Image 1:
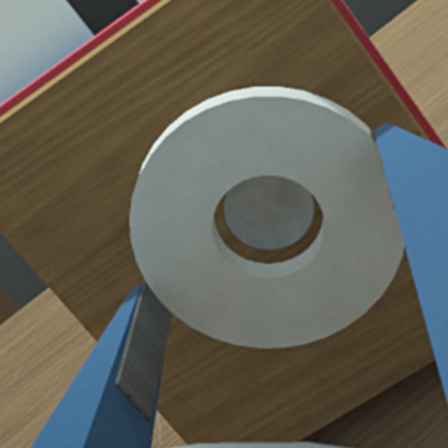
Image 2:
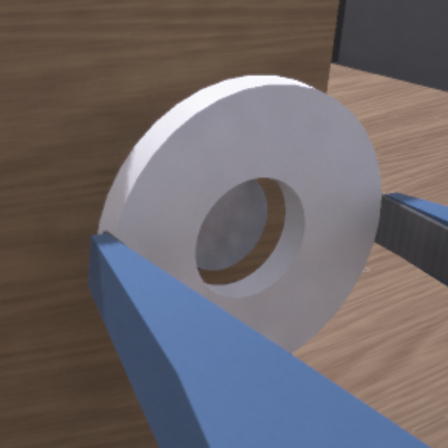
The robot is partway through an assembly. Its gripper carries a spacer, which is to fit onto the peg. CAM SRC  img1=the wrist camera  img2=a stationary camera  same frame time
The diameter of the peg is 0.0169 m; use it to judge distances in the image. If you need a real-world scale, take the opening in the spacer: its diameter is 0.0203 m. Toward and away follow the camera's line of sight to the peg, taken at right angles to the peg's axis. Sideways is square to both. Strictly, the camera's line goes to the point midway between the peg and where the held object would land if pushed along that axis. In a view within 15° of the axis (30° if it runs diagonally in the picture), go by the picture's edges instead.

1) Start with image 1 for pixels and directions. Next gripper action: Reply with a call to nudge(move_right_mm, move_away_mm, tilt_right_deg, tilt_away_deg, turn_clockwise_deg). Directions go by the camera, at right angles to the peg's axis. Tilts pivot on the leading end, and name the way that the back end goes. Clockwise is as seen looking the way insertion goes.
nudge(0.0, 0.0, 0, 0, 0)
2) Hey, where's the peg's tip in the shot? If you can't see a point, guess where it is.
(268, 208)
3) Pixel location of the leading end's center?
(268, 214)
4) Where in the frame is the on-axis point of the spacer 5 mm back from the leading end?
(268, 226)
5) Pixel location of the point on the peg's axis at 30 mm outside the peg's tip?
(266, 287)
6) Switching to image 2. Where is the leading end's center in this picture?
(232, 227)
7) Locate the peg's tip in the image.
(223, 222)
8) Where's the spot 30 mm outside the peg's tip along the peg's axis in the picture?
(334, 290)
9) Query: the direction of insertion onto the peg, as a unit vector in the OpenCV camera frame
[-0.38, -0.42, 0.83]
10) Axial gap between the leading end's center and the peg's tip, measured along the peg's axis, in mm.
2.7 mm
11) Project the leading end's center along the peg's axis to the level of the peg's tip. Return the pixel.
(223, 221)
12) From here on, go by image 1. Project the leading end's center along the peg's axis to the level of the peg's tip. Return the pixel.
(268, 208)
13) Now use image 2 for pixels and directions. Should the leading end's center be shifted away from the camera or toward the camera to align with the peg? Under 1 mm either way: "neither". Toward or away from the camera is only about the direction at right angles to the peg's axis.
neither
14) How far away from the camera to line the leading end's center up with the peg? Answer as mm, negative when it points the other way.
0.0
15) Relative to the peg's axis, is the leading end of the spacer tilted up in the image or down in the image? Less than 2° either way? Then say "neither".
neither
